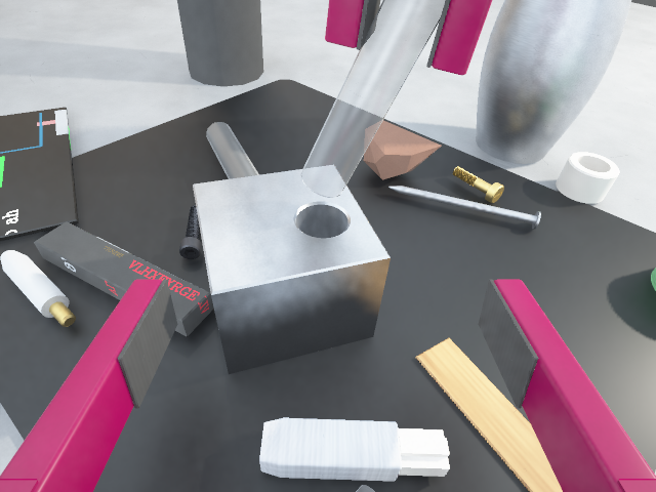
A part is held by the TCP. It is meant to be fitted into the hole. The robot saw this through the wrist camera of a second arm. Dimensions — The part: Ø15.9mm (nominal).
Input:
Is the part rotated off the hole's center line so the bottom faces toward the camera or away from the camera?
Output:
Toward

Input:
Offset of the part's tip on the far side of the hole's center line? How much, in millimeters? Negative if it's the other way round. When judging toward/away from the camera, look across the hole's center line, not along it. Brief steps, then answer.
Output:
Bottom at [320, 184], hole at [322, 218]
Gap along the axis ≈ 10.1 mm
Pushed straight in, it lands at [319, 207]
Its miss has a component of 11.6 px away from the camera
Scale that way ≈ 1.74 px/mm
Offset = 11.6 / 1.74 = 6.7 mm
Final answer: 6.7

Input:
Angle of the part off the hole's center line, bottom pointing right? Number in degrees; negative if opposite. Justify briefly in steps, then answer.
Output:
Bottom at [320, 184]
50 mm back along its center line: [392, 46]
If it were straight, that would be at [328, 31]
The difference has a component of 66.7 px right
At about 3.62 px/mm, that's 66.7 / 3.62 = 18.4 mm
Its upper end leans asin(18.4 / 50) = 22° that way, so its bottom points left
Final answer: -22
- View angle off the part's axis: 61°
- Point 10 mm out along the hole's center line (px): [323, 196]
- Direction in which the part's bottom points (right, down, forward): [-0.42, 0.69, 0.59]
